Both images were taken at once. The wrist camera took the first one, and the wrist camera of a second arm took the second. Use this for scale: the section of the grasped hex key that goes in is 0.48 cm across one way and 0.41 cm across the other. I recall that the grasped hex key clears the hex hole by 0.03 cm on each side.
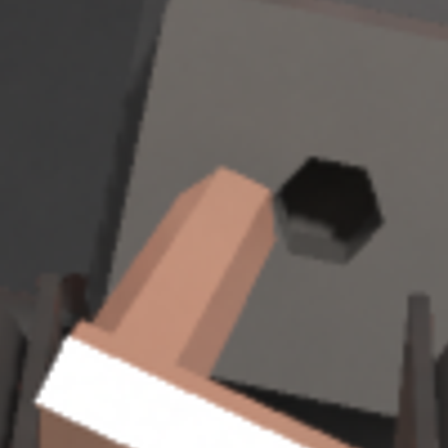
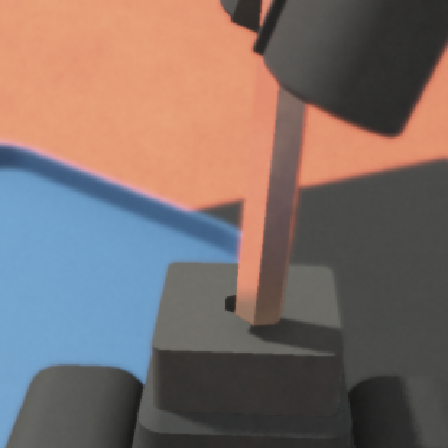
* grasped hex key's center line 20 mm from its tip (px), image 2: [281, 105]
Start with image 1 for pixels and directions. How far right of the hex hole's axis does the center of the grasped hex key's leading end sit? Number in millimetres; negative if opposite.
-5
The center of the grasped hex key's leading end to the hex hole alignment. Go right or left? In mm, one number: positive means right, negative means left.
5
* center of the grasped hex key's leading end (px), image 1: [228, 216]
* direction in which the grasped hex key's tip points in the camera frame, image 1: [0.12, -0.20, 0.97]
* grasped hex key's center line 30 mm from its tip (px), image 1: [116, 408]
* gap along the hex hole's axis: 1 mm
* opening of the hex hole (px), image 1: [327, 211]
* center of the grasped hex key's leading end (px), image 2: [259, 314]
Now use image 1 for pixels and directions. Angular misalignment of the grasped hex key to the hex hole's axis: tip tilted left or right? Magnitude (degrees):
right, 4 degrees
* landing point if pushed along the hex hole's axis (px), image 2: [258, 326]
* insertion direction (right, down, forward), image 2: [-0.03, 0.85, 0.53]
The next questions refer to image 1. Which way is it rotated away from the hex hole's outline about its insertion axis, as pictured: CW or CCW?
CW
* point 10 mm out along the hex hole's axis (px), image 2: [252, 209]
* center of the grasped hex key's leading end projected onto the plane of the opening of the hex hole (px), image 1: [229, 211]
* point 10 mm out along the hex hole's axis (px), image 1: [324, 254]
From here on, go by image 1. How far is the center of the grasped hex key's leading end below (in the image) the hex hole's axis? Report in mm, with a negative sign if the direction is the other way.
0
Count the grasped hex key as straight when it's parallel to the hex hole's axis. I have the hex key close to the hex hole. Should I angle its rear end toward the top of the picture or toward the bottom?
Top
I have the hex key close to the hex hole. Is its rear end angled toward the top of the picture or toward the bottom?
Bottom
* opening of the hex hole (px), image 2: [248, 304]
